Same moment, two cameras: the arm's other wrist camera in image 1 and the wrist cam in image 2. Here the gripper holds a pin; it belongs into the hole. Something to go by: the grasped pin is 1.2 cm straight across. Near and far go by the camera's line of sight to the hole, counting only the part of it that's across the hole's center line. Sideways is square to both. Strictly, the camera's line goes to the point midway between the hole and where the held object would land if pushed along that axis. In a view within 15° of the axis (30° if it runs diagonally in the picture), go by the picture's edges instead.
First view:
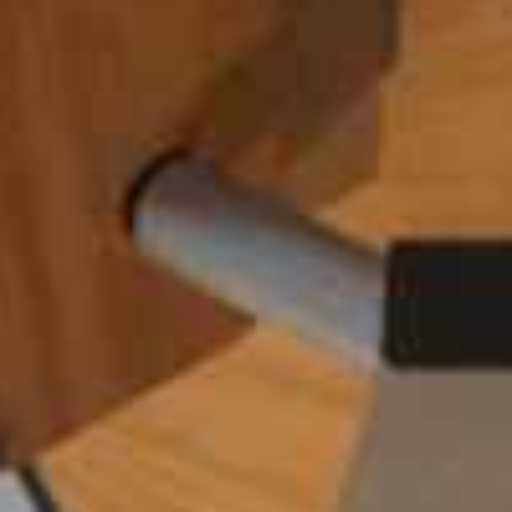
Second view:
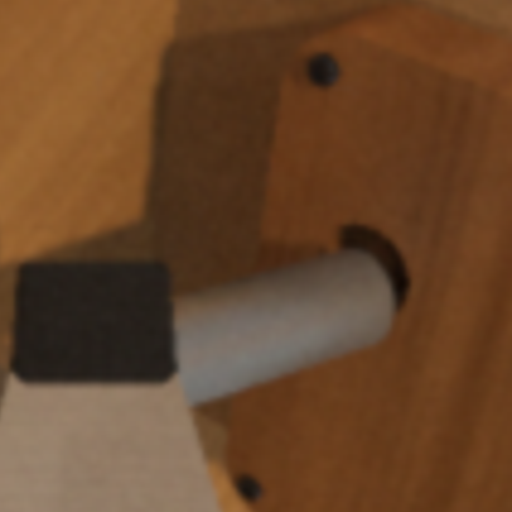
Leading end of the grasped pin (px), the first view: (160, 200)
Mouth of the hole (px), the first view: (168, 197)
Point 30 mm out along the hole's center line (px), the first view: (342, 357)
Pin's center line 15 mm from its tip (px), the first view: (272, 260)
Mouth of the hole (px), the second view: (364, 271)
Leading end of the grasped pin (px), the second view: (368, 293)
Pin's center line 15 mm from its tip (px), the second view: (270, 324)
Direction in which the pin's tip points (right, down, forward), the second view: [0.86, -0.14, 0.48]
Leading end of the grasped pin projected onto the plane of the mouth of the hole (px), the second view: (375, 288)
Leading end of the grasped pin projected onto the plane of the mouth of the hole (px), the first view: (153, 194)
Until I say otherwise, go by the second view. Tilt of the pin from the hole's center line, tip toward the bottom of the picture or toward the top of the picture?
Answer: Down
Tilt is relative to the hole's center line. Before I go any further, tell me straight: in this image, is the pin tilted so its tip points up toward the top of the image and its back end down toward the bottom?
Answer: No
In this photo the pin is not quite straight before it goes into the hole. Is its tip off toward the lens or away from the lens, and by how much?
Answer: Toward the lens, 7°
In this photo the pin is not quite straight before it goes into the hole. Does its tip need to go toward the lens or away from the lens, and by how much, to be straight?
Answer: Away from the lens, 7°
